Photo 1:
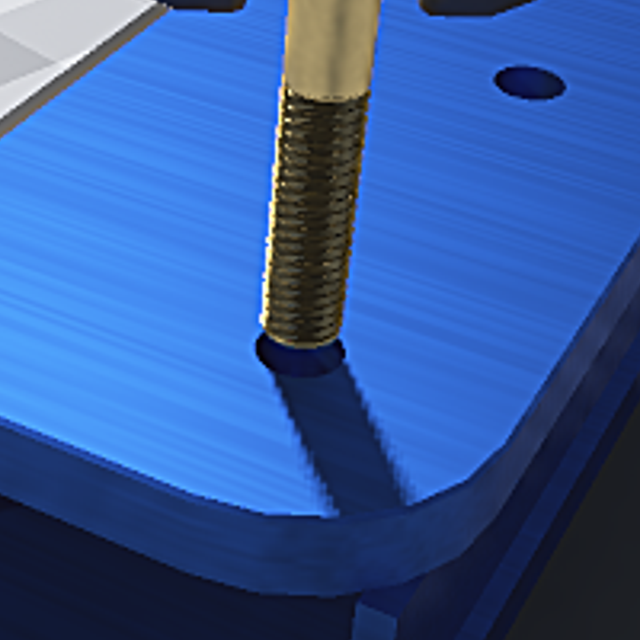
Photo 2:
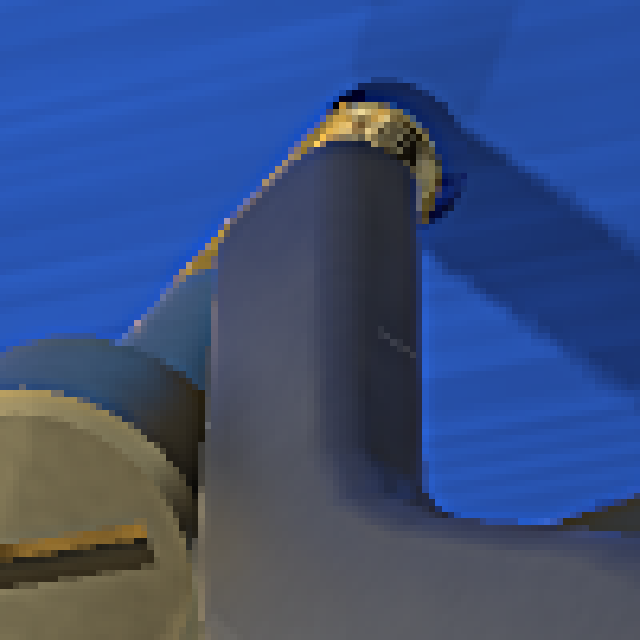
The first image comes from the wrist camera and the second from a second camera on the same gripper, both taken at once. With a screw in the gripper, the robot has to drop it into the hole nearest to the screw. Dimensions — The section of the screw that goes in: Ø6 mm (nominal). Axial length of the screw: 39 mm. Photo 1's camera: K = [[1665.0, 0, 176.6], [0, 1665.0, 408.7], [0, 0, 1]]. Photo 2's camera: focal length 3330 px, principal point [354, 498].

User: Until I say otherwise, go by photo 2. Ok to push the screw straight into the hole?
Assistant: Yes. It's lined up and straight, so slide it straight in.
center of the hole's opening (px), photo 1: [299, 349]
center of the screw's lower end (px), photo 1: [301, 326]
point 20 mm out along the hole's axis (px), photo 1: [323, 106]
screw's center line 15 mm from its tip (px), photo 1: [319, 146]
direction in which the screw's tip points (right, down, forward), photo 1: [-0.04, 0.77, 0.63]
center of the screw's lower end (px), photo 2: [376, 166]
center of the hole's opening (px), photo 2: [392, 155]
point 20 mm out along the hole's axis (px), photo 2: [246, 329]
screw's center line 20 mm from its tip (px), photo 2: [226, 342]
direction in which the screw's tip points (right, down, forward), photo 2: [0.28, -0.41, 0.87]
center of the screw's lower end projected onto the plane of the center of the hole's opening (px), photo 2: [388, 151]
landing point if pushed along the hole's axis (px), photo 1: [299, 347]

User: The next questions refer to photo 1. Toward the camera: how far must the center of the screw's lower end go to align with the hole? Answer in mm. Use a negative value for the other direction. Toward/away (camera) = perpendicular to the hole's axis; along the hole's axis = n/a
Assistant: 0
